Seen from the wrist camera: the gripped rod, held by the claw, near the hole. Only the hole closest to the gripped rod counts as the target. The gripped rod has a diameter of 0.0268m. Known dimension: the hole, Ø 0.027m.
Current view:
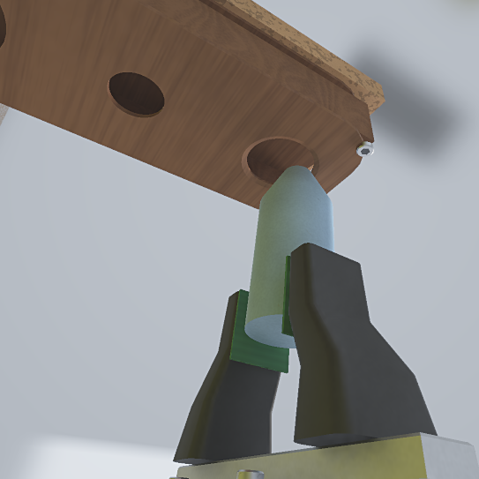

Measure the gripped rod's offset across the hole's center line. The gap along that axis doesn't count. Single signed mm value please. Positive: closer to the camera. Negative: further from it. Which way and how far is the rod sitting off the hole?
-1.8

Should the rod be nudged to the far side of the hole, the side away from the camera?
No

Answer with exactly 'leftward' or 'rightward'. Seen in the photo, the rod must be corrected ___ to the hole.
leftward

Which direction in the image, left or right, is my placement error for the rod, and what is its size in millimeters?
Right, 7.0 mm
